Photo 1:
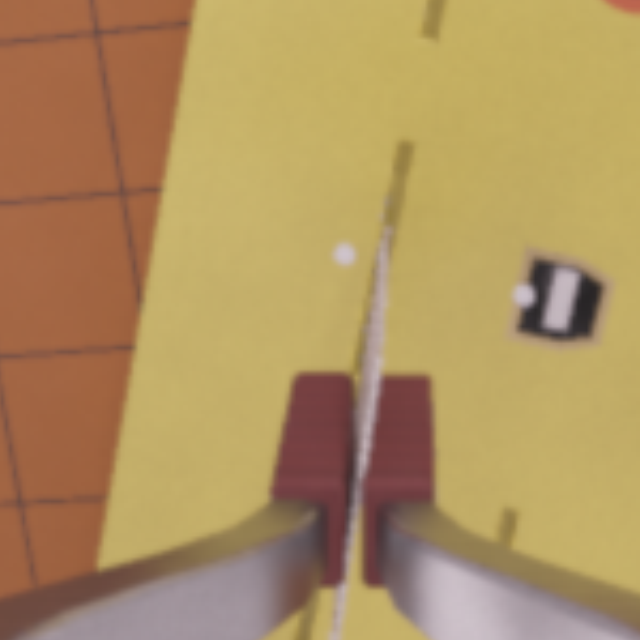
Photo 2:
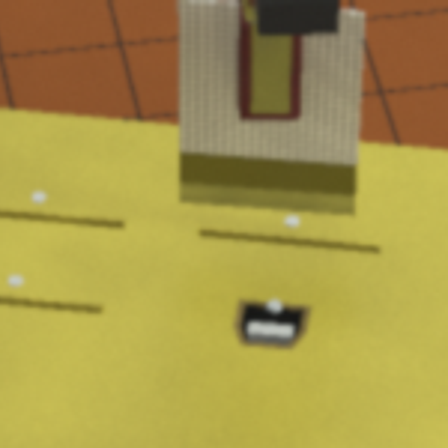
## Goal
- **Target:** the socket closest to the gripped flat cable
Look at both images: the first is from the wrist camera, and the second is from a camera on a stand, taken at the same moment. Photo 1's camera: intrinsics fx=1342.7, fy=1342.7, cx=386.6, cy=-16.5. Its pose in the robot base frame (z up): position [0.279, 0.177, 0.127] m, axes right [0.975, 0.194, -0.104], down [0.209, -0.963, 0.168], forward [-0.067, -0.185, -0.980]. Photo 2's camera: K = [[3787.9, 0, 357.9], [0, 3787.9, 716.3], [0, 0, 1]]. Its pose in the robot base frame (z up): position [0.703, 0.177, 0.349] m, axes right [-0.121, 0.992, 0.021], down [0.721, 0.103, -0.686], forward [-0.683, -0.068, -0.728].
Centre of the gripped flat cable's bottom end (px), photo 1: (371, 312)
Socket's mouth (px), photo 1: (381, 261)
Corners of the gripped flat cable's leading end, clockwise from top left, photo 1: (385, 195), (392, 196), (357, 425), (350, 424)
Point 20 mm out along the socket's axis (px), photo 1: (358, 343)
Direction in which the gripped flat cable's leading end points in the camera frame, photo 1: [0.02, -0.16, 0.99]
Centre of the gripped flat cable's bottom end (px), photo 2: (267, 207)
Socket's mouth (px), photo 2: (288, 239)
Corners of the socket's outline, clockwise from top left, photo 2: (199, 227), (380, 244), (378, 252), (197, 235)
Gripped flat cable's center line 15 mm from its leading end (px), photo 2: (268, 130)
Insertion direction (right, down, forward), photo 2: [-0.02, 0.69, 0.73]
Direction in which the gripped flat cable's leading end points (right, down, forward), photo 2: [-0.04, 0.62, 0.78]
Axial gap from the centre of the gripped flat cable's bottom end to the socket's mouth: 5.8 mm
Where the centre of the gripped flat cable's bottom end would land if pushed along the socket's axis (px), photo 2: (266, 238)
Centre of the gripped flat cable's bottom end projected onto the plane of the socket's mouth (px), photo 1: (377, 290)
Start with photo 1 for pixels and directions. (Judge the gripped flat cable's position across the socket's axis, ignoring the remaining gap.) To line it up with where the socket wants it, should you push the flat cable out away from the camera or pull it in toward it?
Pull in
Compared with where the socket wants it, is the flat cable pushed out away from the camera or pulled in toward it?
Pushed out
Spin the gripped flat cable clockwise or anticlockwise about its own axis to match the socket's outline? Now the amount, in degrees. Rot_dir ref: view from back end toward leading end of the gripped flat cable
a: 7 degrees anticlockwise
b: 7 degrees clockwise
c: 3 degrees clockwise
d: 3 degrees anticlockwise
c
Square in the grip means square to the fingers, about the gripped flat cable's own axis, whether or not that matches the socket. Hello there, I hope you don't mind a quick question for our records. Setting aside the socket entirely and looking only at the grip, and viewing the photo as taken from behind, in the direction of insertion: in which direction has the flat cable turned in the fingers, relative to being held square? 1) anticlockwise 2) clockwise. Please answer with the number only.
2
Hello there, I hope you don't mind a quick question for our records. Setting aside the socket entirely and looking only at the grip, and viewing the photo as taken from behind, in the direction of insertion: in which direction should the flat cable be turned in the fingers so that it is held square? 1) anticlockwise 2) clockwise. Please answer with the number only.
1
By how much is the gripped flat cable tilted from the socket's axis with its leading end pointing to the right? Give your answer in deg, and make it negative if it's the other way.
-4
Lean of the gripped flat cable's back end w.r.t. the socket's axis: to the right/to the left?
Right
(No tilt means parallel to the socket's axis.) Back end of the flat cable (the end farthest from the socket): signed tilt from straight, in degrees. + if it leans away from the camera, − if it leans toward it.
-2°
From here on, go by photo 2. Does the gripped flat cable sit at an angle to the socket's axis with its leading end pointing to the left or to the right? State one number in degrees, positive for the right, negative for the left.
-1
